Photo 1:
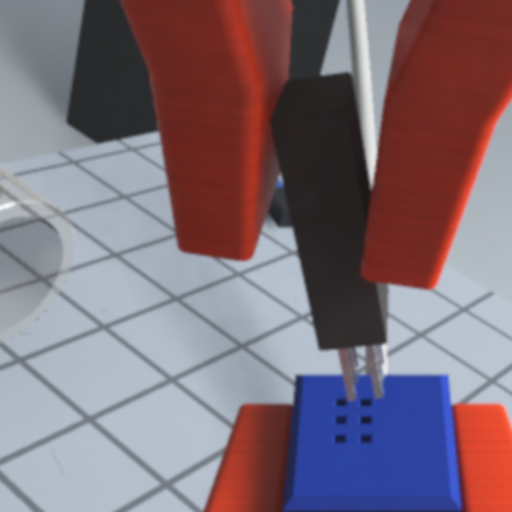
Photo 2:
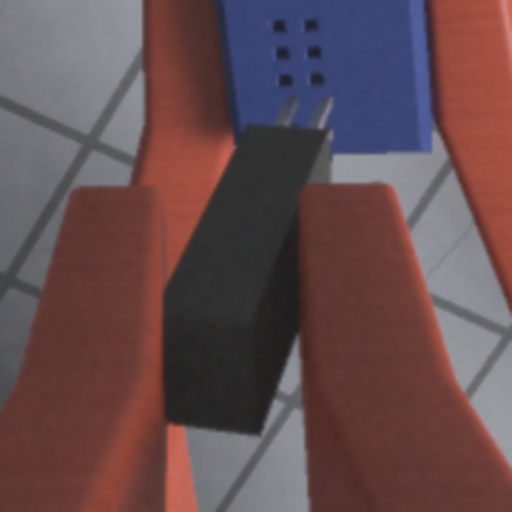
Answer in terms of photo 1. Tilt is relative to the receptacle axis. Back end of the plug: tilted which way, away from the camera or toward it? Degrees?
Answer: Away from the camera, 6°
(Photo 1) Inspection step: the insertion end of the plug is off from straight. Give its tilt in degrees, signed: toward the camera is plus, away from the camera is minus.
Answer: 6°
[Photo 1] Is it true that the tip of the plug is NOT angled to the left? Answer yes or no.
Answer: yes
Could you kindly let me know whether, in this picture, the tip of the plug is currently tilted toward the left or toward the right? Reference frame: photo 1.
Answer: The tip is tilted toward the right.
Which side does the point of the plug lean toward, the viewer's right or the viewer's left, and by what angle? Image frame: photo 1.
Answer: The viewer's right, 9°
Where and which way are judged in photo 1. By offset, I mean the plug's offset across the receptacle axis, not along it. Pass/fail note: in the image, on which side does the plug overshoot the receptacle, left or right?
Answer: Right
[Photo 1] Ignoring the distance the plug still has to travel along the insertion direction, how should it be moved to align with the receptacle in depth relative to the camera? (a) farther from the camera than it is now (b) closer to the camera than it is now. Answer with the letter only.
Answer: a
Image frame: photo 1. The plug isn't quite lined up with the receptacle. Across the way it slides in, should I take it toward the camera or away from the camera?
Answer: away
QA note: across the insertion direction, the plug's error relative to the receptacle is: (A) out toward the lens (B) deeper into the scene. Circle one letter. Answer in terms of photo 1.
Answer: A
